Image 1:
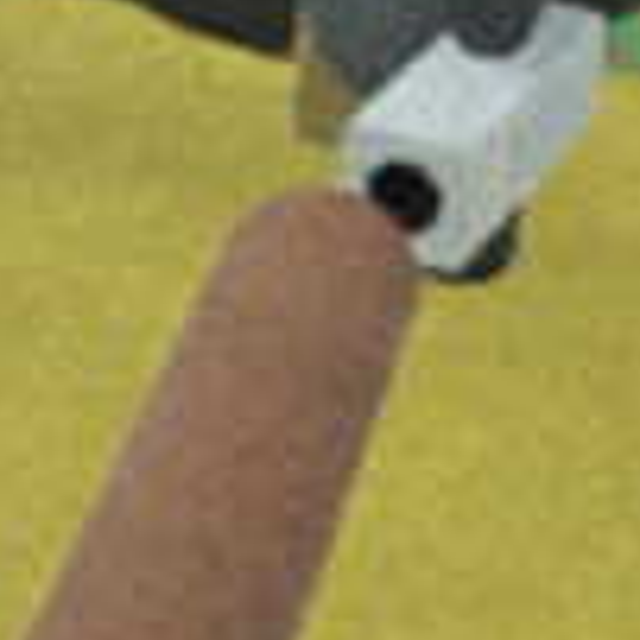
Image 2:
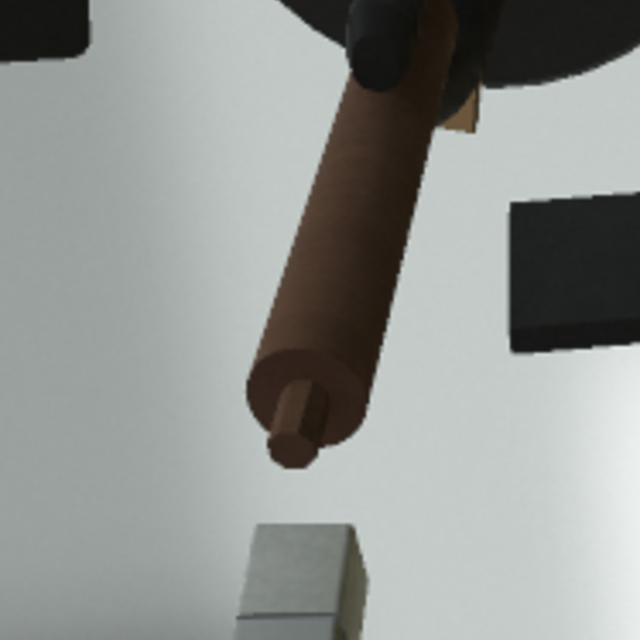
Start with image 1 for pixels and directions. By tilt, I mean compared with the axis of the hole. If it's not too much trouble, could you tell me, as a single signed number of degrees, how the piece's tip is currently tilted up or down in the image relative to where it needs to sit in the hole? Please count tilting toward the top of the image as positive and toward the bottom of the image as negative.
+2°
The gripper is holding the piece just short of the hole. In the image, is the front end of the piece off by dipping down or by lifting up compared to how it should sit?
up
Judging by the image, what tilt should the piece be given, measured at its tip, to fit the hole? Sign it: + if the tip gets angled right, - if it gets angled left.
11°
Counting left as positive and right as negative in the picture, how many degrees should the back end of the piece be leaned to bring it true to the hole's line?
11°
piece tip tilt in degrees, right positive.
-11
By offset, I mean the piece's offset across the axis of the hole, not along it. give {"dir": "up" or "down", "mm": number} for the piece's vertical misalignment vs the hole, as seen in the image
{"dir": "up", "mm": 2.9}
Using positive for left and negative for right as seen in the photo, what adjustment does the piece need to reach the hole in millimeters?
+1.3 mm
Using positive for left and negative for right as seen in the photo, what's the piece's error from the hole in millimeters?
-1.3 mm
